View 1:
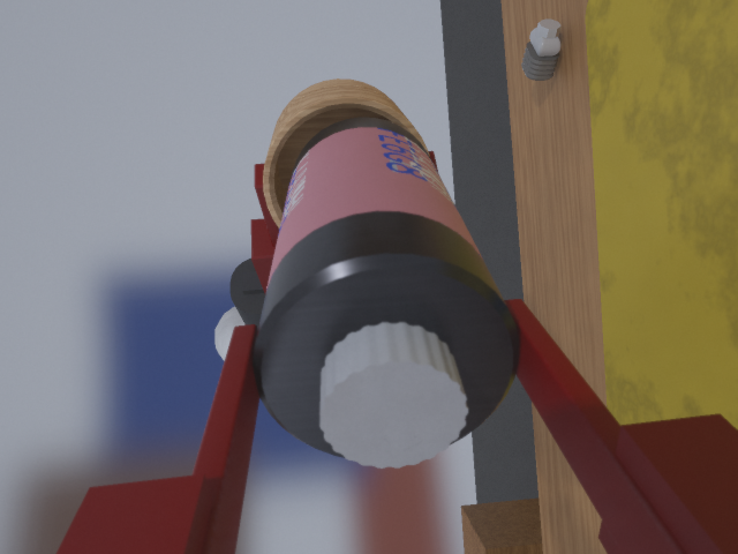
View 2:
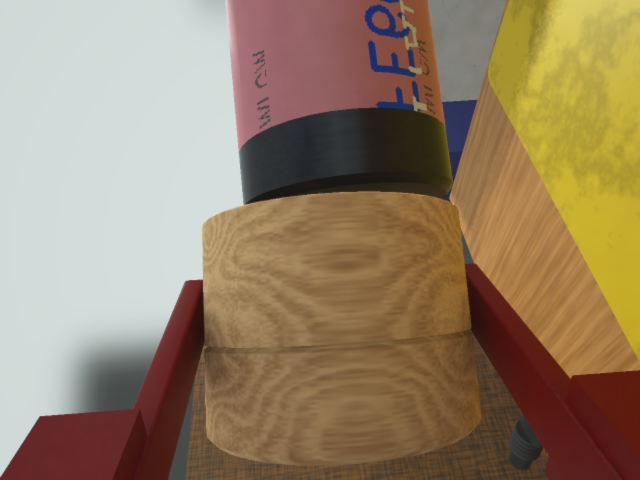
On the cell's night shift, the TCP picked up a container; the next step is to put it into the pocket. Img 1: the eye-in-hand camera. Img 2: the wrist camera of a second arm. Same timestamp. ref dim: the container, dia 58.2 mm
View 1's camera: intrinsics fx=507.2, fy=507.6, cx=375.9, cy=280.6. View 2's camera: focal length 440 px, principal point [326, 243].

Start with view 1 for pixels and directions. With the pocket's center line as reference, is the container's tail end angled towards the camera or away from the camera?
away
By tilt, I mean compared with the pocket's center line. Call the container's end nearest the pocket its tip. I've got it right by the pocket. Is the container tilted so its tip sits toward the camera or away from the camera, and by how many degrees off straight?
Tip toward the camera, 1.7°
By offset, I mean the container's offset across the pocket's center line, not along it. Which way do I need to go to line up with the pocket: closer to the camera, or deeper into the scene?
Closer to the camera.
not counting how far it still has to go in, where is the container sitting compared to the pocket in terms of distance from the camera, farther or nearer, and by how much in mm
farther, 1 mm
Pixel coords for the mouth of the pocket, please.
[349, 186]
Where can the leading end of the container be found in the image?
[363, 189]
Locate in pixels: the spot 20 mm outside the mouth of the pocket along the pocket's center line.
[353, 203]
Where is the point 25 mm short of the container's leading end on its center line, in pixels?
[367, 214]
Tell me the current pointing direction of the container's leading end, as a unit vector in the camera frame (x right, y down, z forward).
[-0.07, -0.52, 0.85]
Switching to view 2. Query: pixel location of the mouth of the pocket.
[330, 224]
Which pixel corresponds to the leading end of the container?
[348, 207]
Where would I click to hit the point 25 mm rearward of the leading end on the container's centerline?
[338, 123]
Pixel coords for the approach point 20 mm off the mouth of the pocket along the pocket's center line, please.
[325, 156]
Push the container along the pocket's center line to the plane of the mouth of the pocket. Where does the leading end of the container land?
[349, 223]
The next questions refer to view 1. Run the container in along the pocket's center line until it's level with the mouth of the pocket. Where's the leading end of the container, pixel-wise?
[362, 186]
